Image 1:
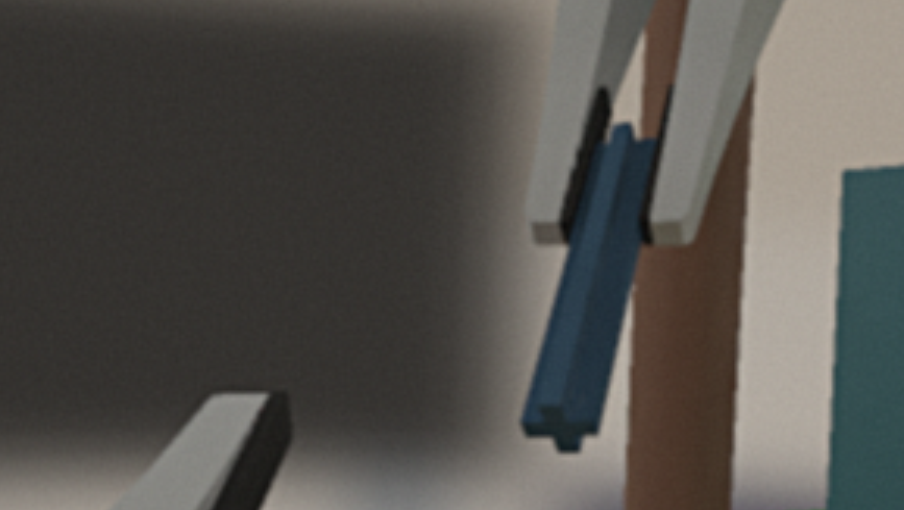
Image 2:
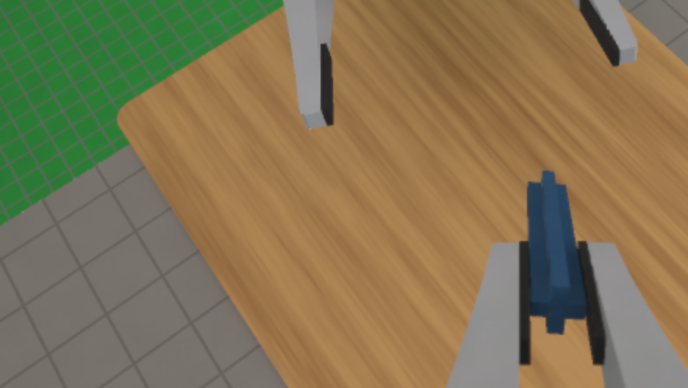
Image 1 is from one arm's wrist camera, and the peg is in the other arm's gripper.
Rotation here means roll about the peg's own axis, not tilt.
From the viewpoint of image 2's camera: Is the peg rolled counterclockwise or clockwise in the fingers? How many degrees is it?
clockwise, 5.0°

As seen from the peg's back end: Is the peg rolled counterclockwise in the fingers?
no
